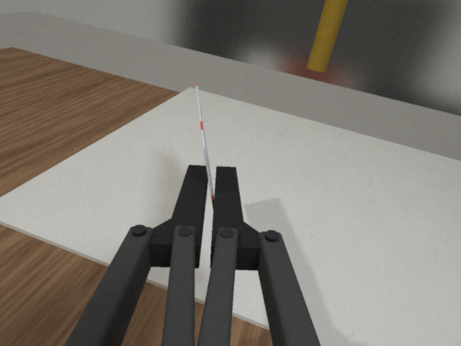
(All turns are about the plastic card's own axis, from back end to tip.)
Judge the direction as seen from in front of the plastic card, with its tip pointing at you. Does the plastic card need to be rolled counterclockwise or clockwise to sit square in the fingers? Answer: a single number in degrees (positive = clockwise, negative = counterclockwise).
-9
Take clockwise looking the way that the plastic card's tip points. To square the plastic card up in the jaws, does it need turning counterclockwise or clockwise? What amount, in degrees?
Clockwise, 9°
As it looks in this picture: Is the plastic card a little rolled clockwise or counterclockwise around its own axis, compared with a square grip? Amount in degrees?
Counterclockwise, 9°
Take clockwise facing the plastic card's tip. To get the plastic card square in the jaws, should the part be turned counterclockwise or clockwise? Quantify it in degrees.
Counterclockwise, 9°
